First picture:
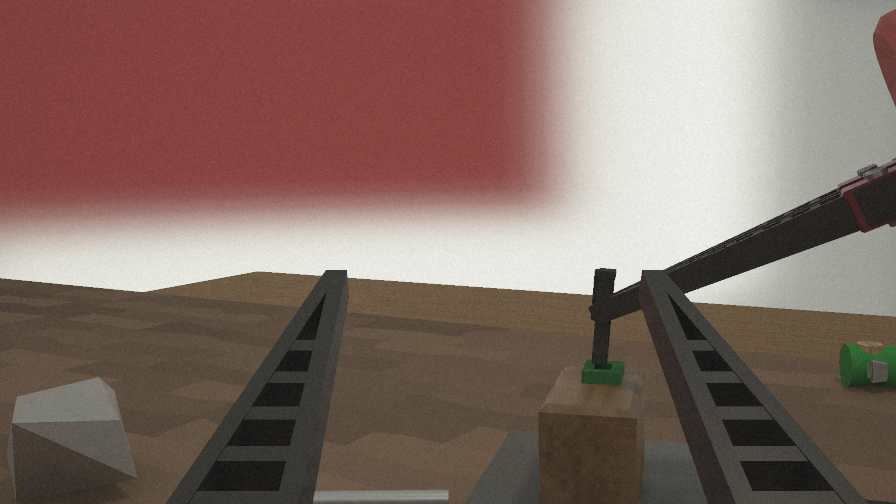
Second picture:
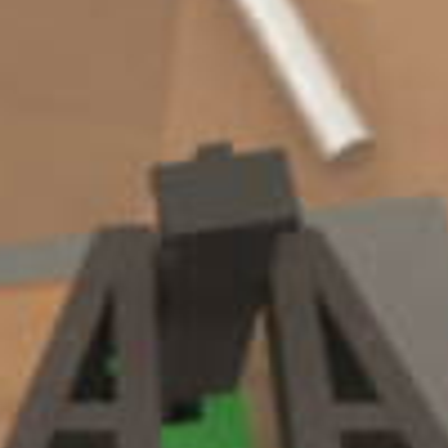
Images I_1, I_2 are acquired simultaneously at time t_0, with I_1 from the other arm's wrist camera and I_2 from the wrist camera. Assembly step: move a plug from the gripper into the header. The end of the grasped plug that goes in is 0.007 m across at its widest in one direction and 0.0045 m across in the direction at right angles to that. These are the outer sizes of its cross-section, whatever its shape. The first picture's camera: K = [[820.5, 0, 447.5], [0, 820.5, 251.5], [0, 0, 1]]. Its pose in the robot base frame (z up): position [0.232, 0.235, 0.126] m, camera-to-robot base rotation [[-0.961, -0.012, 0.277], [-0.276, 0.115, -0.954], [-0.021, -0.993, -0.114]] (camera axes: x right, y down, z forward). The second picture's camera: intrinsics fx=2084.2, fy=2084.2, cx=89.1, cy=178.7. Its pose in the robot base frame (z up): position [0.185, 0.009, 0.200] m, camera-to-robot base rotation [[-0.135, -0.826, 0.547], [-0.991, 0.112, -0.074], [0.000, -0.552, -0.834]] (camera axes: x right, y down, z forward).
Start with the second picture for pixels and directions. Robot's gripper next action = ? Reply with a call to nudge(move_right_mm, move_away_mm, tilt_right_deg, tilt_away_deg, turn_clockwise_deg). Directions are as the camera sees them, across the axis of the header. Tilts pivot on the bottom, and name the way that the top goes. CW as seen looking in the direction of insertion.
nudge(-2.6, -2.0, -3, 4, 3)

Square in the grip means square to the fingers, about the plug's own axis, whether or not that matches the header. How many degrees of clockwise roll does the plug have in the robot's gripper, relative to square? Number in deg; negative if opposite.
-10
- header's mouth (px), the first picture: (603, 366)
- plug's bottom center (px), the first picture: (599, 362)
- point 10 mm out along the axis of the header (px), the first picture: (603, 333)
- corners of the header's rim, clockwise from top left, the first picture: (596, 362), (612, 363), (610, 369), (593, 368)
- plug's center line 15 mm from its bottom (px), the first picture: (603, 312)
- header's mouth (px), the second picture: (149, 397)
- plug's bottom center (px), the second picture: (186, 373)
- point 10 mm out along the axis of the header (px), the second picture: (153, 330)
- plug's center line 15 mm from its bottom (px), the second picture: (206, 283)
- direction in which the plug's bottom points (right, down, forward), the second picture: [-0.05, 0.49, 0.87]
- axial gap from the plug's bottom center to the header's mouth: 0 mm
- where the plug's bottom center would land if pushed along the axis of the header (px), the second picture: (186, 376)
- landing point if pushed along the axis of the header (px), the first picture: (599, 363)
